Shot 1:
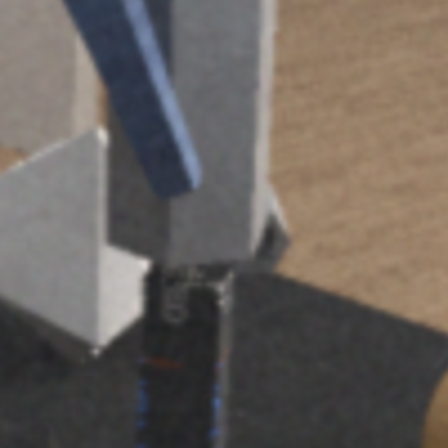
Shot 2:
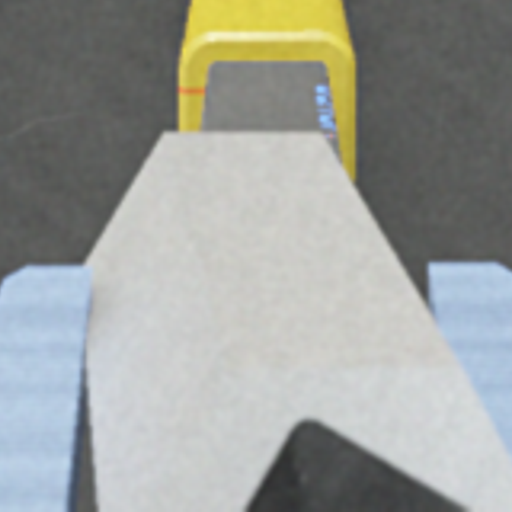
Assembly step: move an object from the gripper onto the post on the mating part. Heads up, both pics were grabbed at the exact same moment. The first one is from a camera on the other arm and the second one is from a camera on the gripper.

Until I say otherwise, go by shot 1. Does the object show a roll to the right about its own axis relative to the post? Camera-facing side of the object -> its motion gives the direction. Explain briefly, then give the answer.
Across its leading end, its midline runs from [128, 214] to [247, 259]
Matched to the post, that would run from [108, 229] to [264, 242]
So it's rolled about 32° to the left
So: no

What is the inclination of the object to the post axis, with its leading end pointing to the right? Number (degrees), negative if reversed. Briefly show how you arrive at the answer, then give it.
Leading end at [186, 236]
20 mm back along its center line: [189, 69]
If it were straight, that would be at [192, 64]
The difference has a component of 2.6 px to the left
At about 9.08 px/mm, that's 2.6 / 9.08 = 0.3 mm
Its tail end leans asin(0.3 / 20) = 1° that way, so its leading end points to the right
So: 1

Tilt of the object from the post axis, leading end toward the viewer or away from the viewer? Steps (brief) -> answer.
If it were straight, the object would be seen about 71° from end-on
It's seen about 66° from end-on
Its tail end leans 71 - 66 = 5° toward the viewer, so its leading end points away from the viewer
So: away

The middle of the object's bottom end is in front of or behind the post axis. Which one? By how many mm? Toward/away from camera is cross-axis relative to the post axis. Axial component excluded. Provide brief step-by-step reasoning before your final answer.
Shot 1: leading end at [186, 236], post at [188, 270]
Shot 2: leading end at [238, 271], post at [269, 244]
Let g be the gap along the axis, d the offset away from shot 1's camera, and s the offset to the right in shot 1
s ≈ -0.4 mm
In shot 1 it looks 4.0 mm out along the axis: 0.94 g + 0.34 d = 4.0
In shot 2 it looks -1.9 mm across the axis (right is positive): -0.99 d - 0.14 s = -1.9
Solving: g = 3.5 mm, d = 2.0 mm
So: behind, 2.0 mm
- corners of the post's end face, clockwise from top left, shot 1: [155, 253], [234, 260], [223, 288], [139, 280]
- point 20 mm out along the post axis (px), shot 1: [195, 100]
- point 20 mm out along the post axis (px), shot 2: [270, 339]
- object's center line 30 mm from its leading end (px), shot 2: [293, 435]
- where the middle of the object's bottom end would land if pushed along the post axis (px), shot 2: [239, 256]
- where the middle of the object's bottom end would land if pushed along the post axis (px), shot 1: [184, 264]

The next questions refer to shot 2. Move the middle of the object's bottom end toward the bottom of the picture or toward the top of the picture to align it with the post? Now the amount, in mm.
up, 0.7 mm

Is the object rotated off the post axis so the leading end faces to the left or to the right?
left

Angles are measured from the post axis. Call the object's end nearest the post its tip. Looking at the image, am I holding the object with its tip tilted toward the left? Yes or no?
Yes
